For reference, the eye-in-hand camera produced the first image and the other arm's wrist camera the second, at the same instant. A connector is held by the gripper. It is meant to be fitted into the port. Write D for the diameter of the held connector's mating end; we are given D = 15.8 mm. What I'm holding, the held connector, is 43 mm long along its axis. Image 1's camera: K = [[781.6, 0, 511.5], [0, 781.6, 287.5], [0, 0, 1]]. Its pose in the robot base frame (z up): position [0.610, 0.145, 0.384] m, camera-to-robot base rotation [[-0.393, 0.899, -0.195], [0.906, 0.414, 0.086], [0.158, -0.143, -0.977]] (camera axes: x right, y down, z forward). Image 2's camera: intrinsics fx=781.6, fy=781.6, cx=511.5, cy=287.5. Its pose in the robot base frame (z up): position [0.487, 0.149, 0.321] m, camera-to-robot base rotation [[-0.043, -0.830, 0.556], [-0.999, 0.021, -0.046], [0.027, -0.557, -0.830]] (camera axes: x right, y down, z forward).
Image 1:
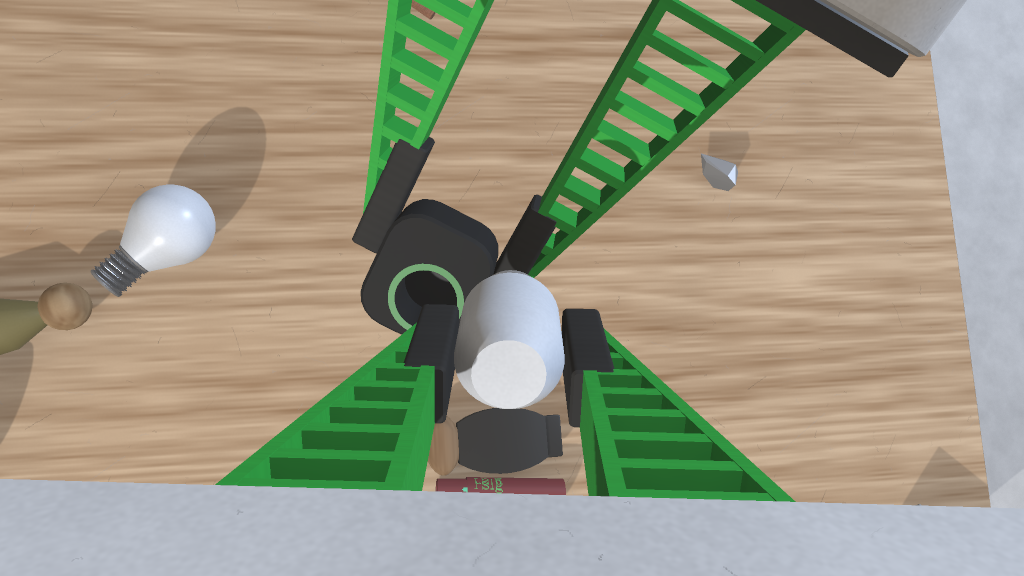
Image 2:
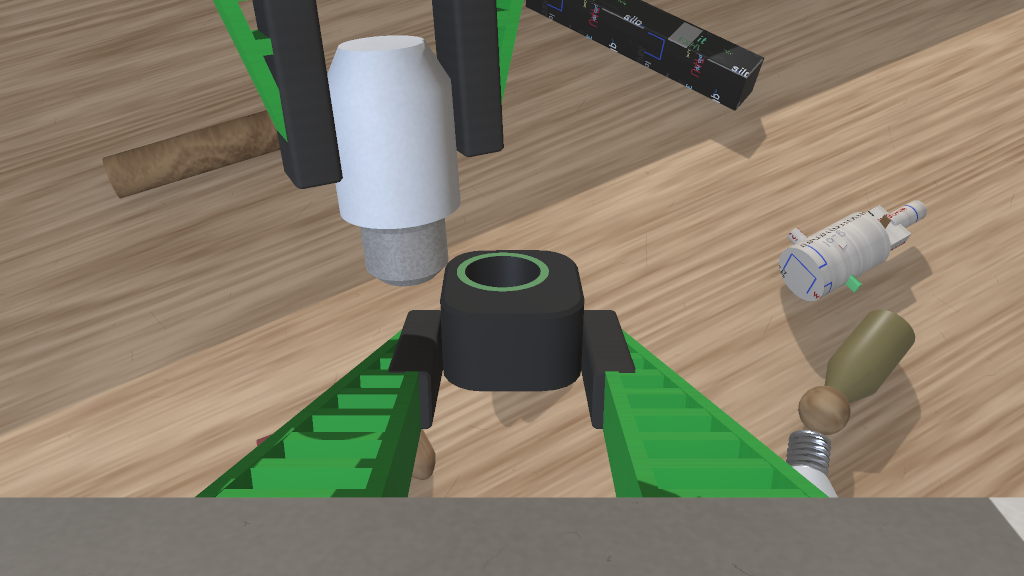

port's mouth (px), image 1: (425, 300)
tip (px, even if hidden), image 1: (511, 297)
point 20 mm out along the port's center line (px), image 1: (411, 330)
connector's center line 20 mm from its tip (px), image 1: (510, 329)
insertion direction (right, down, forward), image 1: [0.06, -0.33, 0.94]
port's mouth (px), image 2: (502, 271)
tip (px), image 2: (408, 273)
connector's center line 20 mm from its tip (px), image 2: (397, 174)
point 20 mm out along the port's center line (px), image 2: (502, 180)
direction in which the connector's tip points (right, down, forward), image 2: [0.05, 0.89, 0.46]
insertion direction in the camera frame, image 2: [0.00, 0.90, 0.44]
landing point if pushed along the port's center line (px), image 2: (410, 298)
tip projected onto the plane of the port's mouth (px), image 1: (512, 290)

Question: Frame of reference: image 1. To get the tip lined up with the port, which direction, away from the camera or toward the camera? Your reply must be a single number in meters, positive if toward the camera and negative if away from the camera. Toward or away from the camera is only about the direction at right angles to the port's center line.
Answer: -0.010

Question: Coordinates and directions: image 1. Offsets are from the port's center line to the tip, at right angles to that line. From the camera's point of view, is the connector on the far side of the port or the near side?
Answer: The near side

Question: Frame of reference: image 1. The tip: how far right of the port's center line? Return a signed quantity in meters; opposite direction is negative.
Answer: 0.020

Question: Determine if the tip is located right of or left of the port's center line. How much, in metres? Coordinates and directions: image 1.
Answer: 0.020 m right

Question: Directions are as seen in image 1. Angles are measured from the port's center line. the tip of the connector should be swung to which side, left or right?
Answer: right

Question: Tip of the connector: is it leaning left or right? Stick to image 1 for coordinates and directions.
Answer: Left.

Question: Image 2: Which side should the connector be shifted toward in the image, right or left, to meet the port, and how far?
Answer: Right, 19 mm

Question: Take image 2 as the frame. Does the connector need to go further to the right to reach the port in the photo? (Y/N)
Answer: Y
